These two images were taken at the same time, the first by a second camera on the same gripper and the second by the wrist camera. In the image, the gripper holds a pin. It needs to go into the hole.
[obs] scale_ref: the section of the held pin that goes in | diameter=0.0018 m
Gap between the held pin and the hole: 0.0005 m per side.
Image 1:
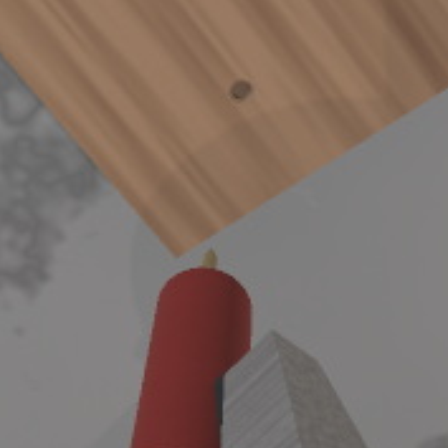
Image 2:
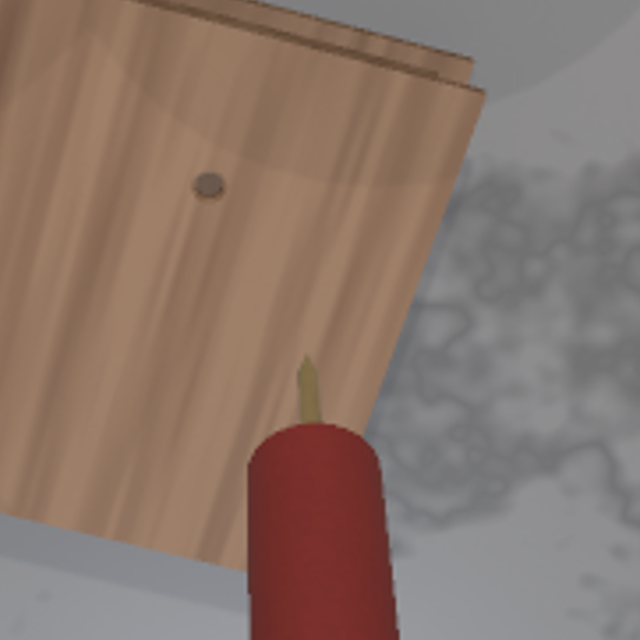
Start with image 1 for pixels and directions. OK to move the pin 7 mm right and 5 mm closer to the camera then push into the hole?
No. Swing the pin's back end 5.7 degrees right and 6.4 degrees farther from the camera, pivoting on its leading end. Then make that move, and push it straight in.
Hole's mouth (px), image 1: (241, 91)
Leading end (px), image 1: (211, 248)
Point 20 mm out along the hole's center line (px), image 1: (255, 155)
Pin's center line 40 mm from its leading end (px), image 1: (190, 433)
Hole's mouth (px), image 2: (209, 187)
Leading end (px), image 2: (306, 355)
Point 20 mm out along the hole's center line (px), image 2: (207, 271)
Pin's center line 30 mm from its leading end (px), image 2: (321, 603)
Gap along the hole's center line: 34 mm
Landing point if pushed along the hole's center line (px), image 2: (293, 200)
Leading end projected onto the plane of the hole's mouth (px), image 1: (196, 128)
